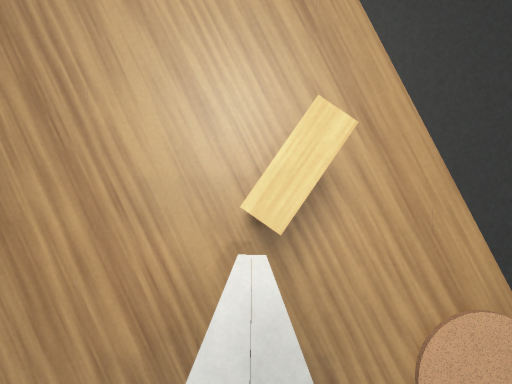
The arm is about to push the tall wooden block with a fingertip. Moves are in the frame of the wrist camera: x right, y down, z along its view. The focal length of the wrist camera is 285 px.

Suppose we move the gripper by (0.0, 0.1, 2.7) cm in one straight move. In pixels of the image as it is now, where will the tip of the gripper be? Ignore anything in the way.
(252, 255)

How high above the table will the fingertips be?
2.3 cm

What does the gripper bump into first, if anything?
Nothing

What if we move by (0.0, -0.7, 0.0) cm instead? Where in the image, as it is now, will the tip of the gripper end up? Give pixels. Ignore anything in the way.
(251, 250)
